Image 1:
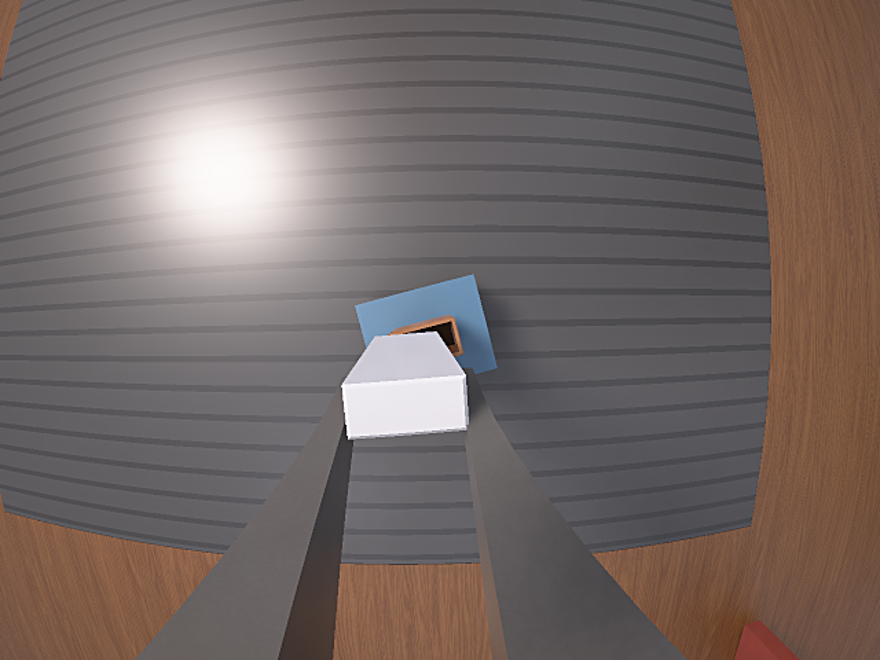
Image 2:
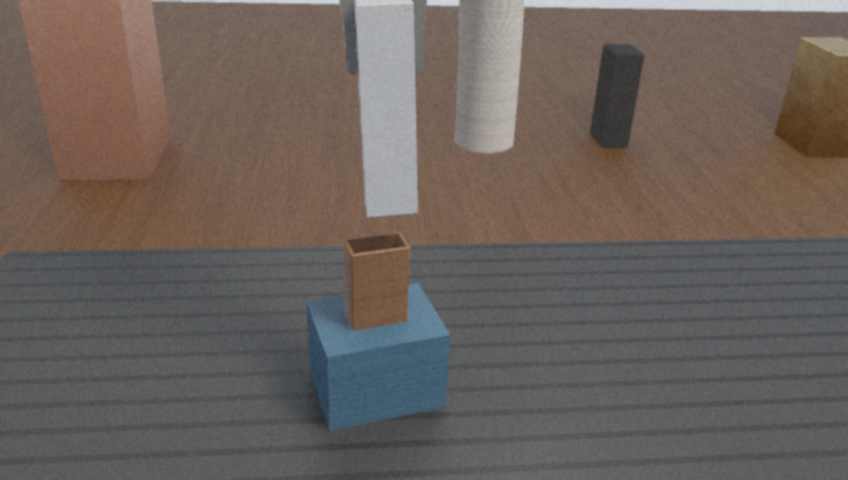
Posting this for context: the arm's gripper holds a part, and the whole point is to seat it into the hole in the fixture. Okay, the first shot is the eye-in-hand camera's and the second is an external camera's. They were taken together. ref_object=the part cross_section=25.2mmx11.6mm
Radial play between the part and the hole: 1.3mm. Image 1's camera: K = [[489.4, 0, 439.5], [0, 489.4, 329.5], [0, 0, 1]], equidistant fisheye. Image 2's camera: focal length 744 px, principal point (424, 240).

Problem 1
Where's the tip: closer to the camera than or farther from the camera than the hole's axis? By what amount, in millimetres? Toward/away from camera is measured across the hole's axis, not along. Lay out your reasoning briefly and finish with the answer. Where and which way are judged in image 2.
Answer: Tip at (391, 211), hole at (376, 243)
Gap along the axis ≈ 18.5 mm
Pushed straight in, it lands at (390, 243)
Its miss has a component of 0.2 px farther from the camera
Scale that way ≈ 0.95 px/mm
Offset = 0.2 / 0.95 = 0.2 mm
So: farther, 0.2 mm
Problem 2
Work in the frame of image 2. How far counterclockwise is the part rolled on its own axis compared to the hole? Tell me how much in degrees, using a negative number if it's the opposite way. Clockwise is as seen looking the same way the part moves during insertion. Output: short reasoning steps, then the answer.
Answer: Across its tip, its midline runs from (367, 213) to (414, 209)
Matched to the hole, that would run from (368, 214) to (413, 207)
So it's rolled about 10° clockwise
So: -10
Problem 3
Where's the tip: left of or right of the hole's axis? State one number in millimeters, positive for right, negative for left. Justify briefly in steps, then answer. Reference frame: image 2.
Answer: Tip at (391, 211), hole at (376, 243)
Gap along the axis ≈ 18.5 mm
Pushed straight in, it lands at (390, 243)
Its miss has a component of 14.2 px right
Scale that way ≈ 1.94 px/mm
Offset = 14.2 / 1.94 = 7.3 mm
So: 7.3
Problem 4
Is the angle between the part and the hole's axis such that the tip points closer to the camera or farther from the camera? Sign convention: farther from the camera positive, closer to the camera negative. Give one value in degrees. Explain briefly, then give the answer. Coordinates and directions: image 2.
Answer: If it were straight, the part would be seen about 63° from end-on
It's seen about 64° from end-on
Its rear end leans 64 - 63 = 1° farther from the camera, so its tip points closer to the camera
So: -1
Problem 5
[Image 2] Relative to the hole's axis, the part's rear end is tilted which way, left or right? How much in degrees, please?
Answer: left, 3°
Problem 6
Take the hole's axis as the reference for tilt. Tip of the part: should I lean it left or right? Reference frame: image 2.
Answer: Left.
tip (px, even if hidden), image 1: (406, 347)
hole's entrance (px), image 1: (425, 344)
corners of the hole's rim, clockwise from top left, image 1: (391, 336), (451, 320), (459, 351), (399, 367)
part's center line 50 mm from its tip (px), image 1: (406, 367)
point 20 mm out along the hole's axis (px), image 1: (424, 348)
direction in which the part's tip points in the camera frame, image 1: [-0.06, -0.08, 0.99]
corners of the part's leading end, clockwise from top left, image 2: (367, 208), (413, 205), (415, 213), (368, 217)
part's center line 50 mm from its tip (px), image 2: (387, 116)
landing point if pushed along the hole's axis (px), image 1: (409, 344)
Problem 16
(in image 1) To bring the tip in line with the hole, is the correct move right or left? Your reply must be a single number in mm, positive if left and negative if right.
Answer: -7.4
